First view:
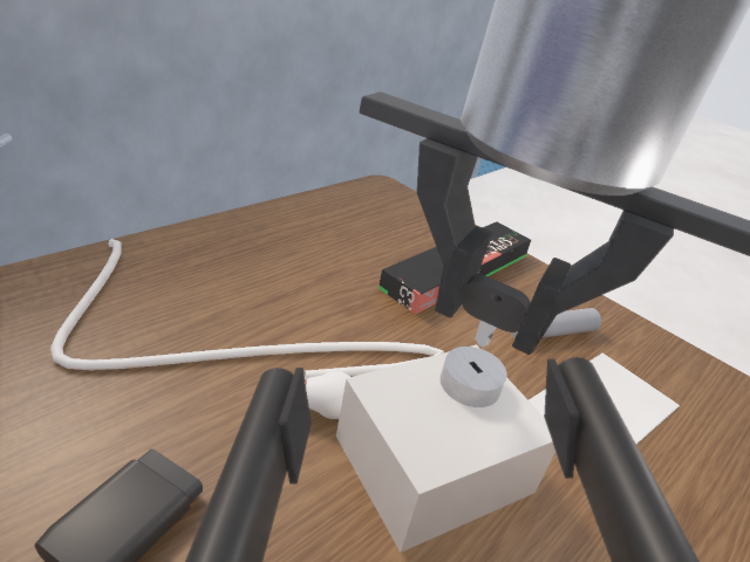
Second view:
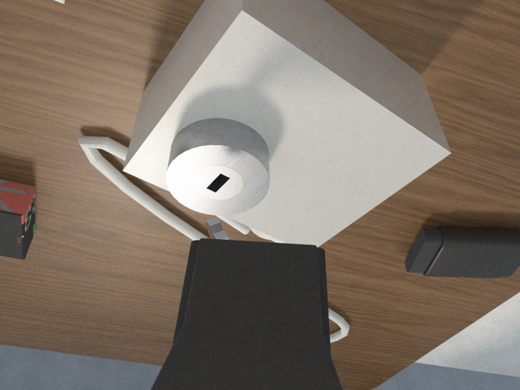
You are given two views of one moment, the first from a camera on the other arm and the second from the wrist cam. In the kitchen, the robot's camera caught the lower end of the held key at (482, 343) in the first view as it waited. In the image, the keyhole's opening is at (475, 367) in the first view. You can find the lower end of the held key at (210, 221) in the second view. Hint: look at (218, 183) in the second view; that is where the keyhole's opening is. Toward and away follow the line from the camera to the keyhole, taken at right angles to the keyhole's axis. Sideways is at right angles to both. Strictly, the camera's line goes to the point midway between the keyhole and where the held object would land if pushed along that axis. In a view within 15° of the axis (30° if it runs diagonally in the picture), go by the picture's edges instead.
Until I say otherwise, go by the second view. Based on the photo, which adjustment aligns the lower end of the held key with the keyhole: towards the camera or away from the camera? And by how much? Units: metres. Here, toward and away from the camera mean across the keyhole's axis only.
towards, 0.001 m

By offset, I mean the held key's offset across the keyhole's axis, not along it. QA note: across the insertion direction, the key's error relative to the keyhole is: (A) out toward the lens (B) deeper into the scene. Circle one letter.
B

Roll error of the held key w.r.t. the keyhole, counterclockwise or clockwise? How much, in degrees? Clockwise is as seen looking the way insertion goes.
counterclockwise, 34°

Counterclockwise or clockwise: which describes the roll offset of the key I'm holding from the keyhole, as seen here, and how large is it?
Counterclockwise, 34°.

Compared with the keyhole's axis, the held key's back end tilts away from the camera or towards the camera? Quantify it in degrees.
towards, 4°

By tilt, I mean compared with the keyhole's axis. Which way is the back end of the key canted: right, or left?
It's canted right.

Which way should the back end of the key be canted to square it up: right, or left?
It should be canted left.
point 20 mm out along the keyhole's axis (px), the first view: (489, 328)
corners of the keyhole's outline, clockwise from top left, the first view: (468, 362), (473, 361), (483, 372), (478, 373)
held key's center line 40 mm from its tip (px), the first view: (499, 288)
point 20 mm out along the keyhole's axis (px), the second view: (213, 250)
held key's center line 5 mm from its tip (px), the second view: (218, 237)
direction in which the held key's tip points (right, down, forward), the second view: [-0.41, -0.67, 0.62]
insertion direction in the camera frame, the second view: [0.00, -0.75, 0.66]
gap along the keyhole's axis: 0.011 m
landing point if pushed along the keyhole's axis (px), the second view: (213, 184)
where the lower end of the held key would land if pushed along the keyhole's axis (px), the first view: (475, 365)
